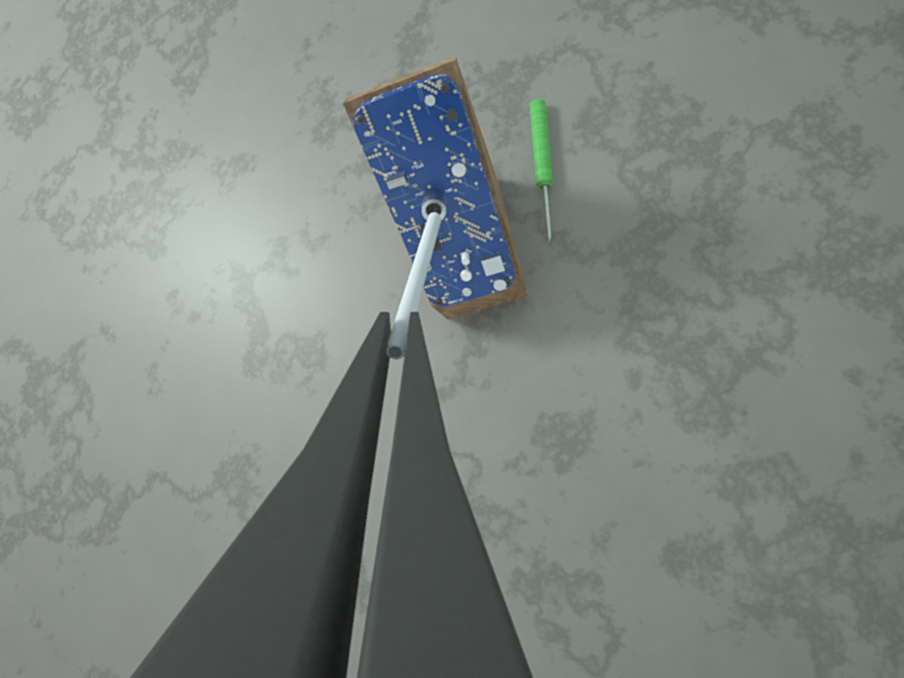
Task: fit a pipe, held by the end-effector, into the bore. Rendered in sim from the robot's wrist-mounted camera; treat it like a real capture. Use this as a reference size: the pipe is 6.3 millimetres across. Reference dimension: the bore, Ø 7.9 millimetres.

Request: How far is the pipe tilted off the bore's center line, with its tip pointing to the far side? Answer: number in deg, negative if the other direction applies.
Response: 0
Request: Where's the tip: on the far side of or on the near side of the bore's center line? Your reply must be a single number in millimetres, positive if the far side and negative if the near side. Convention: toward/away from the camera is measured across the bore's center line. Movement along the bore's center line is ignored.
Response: 0.7
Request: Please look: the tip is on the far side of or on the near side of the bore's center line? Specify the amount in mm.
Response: Far side, 0.7 mm
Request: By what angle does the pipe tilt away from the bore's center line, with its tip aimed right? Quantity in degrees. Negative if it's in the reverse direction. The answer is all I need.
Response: 5
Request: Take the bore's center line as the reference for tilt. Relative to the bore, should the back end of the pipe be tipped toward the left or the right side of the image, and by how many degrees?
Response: Toward the right side, 5 degrees
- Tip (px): (434, 218)
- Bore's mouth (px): (433, 211)
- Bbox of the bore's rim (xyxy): [425, 203, 441, 218]
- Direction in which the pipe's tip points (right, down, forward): [0.09, -0.59, 0.80]
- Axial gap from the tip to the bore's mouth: 7.5 mm
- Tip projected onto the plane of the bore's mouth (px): (435, 212)
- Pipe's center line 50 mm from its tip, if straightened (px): (431, 269)
